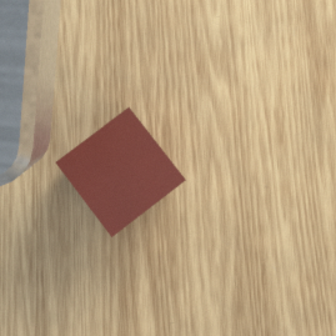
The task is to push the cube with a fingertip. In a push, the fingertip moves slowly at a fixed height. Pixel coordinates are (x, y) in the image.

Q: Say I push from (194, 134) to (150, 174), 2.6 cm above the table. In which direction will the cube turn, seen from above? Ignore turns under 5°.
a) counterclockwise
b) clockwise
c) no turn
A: b
